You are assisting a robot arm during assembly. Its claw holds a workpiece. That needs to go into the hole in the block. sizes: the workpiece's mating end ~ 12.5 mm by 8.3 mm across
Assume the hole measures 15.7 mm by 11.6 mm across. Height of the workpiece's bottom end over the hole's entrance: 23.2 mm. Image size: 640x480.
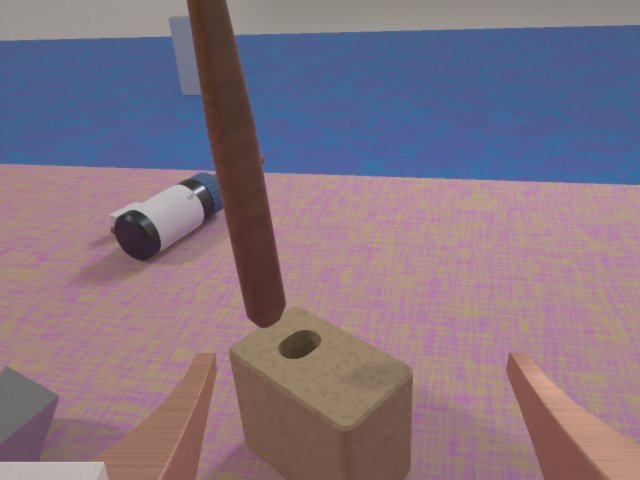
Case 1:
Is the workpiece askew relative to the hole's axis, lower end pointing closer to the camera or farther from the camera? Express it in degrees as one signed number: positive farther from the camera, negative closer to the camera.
-2.9
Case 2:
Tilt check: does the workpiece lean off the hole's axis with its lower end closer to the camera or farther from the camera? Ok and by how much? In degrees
Closer, 2.9°
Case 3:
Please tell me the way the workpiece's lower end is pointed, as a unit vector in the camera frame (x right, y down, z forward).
[0.12, 0.88, 0.45]
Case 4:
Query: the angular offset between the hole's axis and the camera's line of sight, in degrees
50.1°
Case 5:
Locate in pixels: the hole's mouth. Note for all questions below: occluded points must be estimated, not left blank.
(299, 344)
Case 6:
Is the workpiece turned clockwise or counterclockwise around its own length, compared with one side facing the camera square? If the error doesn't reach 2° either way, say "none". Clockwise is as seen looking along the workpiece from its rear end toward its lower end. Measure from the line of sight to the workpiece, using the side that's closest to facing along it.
Counterclockwise
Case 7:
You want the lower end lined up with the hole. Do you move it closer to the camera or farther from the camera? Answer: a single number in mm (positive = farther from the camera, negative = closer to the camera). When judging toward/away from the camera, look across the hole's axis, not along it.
15.7
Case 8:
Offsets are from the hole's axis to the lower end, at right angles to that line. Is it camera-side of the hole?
Yes.
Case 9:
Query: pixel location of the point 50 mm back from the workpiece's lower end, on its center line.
(236, 156)
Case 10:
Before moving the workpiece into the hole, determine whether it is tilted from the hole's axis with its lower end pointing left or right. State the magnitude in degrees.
Right, 2.9°
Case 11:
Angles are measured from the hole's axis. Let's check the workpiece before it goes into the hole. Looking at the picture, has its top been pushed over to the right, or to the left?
Left
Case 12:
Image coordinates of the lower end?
(268, 320)
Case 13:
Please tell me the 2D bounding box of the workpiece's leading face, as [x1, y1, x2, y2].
[257, 313, 280, 328]
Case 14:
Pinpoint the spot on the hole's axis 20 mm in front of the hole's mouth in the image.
(294, 295)
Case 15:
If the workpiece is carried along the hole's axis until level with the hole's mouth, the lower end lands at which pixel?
(276, 380)
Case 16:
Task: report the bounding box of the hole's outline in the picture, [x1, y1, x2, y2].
[278, 330, 321, 358]
